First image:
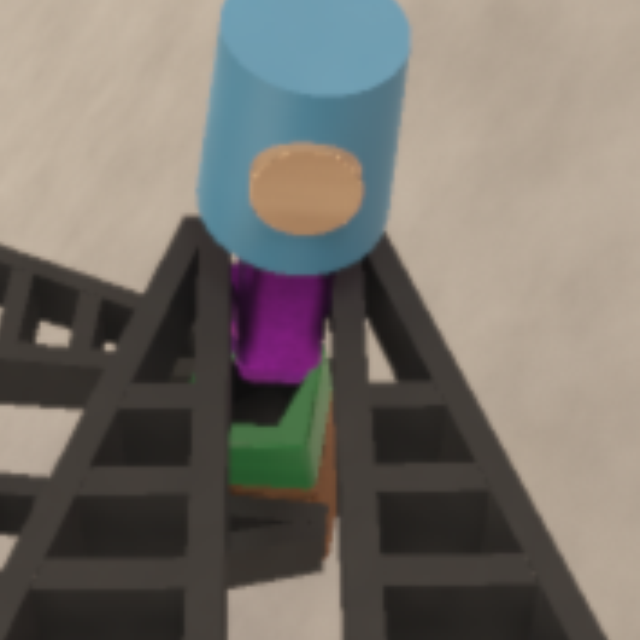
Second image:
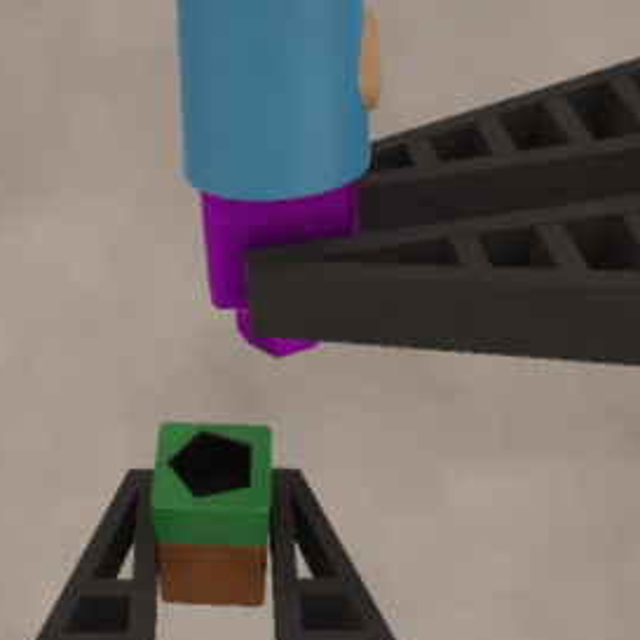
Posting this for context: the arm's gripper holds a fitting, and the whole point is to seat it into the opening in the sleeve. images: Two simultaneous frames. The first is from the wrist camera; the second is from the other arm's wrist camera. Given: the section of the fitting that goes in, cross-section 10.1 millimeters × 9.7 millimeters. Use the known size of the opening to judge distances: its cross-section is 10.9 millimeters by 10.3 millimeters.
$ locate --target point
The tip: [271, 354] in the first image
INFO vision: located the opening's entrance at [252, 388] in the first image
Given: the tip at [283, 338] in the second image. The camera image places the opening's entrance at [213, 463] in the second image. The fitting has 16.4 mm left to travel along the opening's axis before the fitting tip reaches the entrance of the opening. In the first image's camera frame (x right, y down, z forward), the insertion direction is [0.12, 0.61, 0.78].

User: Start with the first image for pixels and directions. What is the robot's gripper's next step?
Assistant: Tilt the fitting's back end 13 deg left, pivoting on its tip. Roll it 9 deg clockwise, as seen from its back end. Shift the fitting 2.7 mm left and 9.4 mm farther from the camera. Then guide it straight in.
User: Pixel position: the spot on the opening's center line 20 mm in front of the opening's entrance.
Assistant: [224, 264]
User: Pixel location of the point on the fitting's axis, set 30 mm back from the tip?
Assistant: [304, 109]
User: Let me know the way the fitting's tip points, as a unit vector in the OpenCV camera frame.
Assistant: [-0.09, 0.65, 0.75]
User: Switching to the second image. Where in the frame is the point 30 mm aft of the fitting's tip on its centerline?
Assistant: [272, 64]
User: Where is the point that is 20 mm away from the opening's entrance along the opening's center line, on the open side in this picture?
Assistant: [210, 347]
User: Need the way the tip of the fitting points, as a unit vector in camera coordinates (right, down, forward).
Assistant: [0.07, 0.72, 0.69]
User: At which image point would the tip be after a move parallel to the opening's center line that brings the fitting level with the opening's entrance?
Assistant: [277, 433]
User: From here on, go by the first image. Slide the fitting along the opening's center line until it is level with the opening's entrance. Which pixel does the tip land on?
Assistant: [291, 452]
